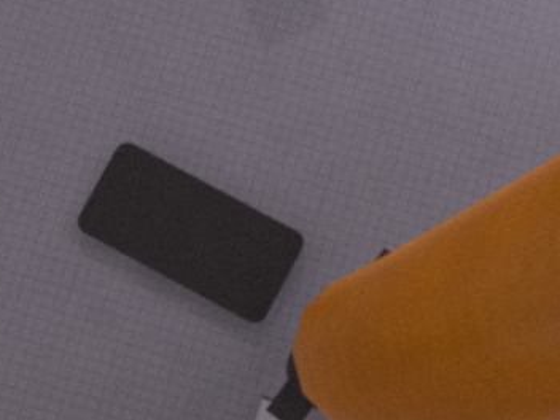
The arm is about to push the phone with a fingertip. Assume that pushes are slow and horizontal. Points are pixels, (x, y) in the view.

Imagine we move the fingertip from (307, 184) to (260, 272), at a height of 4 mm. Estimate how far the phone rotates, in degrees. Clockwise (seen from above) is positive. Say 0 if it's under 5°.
24
